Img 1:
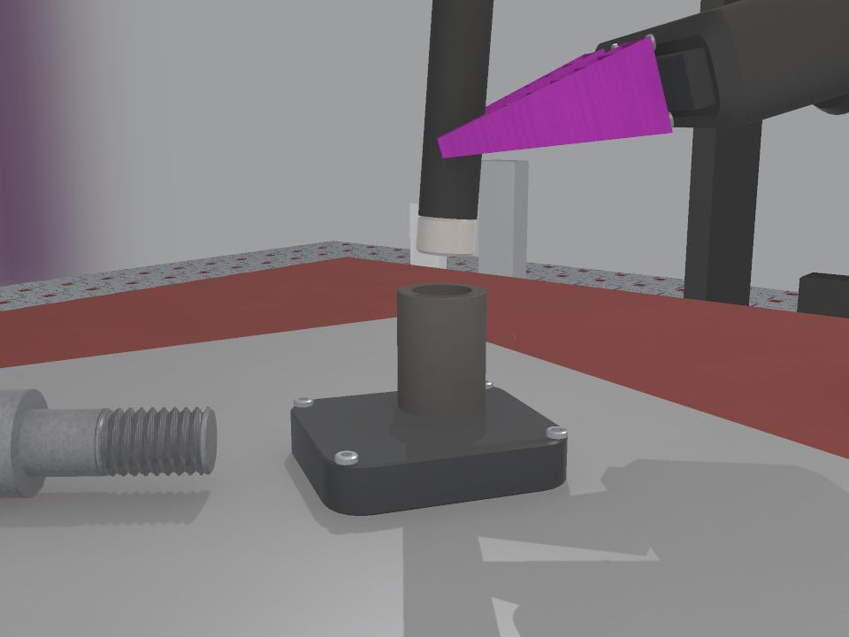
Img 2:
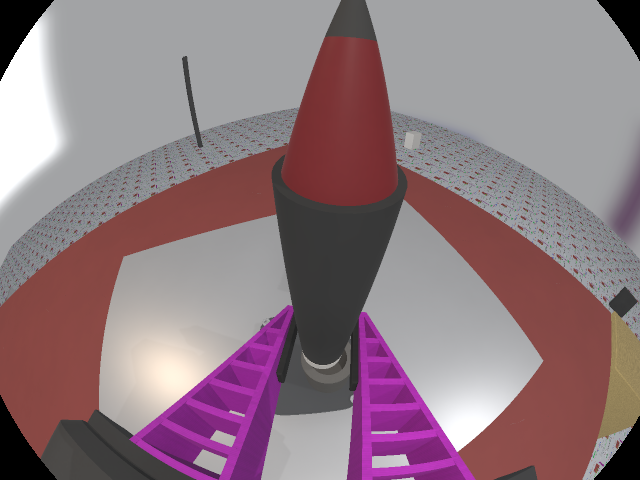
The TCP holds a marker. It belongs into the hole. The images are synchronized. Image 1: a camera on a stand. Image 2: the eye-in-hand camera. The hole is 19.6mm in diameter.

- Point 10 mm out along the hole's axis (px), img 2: [328, 351]
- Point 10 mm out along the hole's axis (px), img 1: [442, 259]
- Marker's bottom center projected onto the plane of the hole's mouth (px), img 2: [322, 357]
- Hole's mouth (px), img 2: [328, 357]

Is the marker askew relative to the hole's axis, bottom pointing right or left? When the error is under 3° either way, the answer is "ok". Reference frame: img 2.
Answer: ok

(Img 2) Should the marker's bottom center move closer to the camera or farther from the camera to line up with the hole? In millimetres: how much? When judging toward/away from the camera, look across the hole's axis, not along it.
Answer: 0.3 mm farther
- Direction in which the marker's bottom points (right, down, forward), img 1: [-0.07, 0.99, 0.16]

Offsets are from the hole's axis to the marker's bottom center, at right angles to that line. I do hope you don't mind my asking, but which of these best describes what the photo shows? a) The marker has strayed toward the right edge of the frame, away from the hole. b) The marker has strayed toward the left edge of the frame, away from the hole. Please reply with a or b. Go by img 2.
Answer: b
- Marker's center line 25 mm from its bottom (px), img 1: [450, 173]
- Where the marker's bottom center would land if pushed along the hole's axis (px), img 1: [444, 291]
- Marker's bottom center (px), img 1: [445, 253]
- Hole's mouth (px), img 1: [441, 289]
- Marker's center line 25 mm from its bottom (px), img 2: [323, 335]

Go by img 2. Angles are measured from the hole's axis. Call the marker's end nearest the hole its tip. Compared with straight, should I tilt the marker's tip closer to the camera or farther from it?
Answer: Closer to the camera.

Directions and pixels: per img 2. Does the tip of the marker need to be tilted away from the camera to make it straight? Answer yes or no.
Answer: no
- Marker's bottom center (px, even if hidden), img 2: [322, 350]

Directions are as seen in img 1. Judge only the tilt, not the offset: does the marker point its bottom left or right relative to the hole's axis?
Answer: Left

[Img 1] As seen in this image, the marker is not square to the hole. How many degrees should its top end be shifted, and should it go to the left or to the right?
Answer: 4 degrees, to the left
